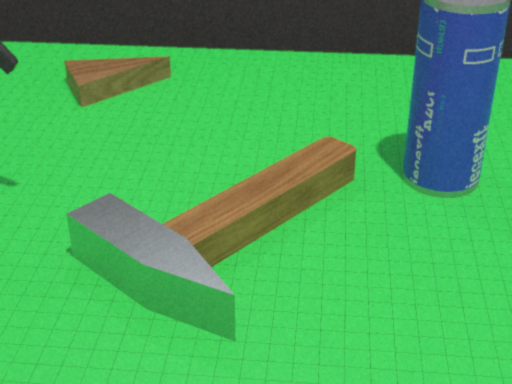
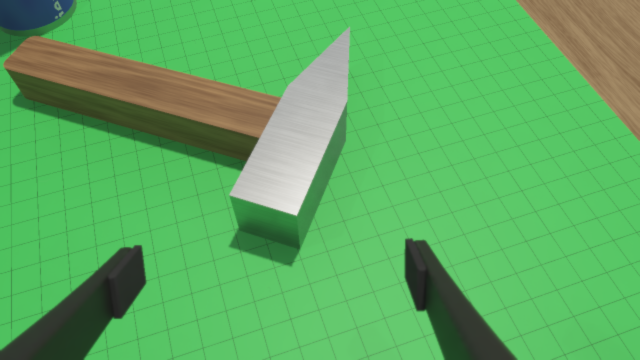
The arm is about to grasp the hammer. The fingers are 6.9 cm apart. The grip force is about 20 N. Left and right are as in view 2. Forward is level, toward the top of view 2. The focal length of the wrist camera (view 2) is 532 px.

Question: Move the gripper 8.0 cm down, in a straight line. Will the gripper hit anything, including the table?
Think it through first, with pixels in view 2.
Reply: Path of the gripper's tip: (274, 260) to (292, 352)
Height above the table: 9.9 cm to 1.9 cm
Nothing is in the way.
Answer: No.

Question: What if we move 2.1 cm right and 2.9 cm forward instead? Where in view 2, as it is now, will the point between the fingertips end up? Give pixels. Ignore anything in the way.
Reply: (348, 171)

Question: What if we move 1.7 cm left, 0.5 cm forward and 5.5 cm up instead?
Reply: (158, 106)
